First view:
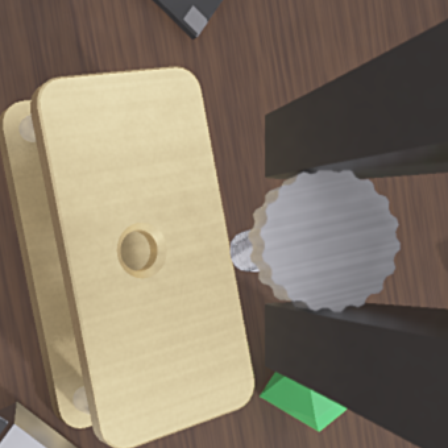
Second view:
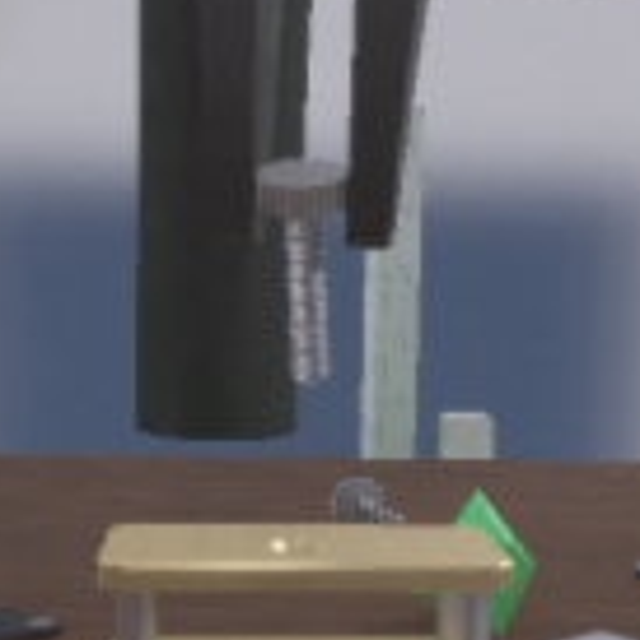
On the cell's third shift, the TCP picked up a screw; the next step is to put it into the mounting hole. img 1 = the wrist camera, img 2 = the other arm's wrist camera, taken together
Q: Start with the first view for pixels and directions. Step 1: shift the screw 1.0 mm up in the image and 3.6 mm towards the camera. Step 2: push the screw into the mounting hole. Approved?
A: No. Swing the screw's rear end 21° away from the camera, pivoting on its tip. Then make that move, and slide it straight in.
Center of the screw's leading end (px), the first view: [248, 251]
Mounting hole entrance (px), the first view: [142, 250]
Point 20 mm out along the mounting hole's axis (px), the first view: [201, 247]
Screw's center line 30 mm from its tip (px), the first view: [316, 241]
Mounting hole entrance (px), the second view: [299, 546]
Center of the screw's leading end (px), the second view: [311, 377]
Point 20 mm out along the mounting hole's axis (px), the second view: [301, 424]
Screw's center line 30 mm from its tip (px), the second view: [303, 200]
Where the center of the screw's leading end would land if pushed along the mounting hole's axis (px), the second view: [307, 541]
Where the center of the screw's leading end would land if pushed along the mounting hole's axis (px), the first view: [160, 255]
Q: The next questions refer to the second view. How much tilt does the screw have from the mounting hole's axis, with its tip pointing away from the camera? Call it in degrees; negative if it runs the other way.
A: +21
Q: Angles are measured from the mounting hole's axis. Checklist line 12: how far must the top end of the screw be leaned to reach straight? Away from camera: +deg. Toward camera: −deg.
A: 21°
